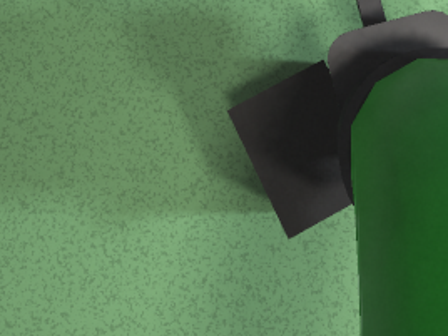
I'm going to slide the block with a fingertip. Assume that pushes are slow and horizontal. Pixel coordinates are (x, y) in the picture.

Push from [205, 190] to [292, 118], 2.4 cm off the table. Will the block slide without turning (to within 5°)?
No
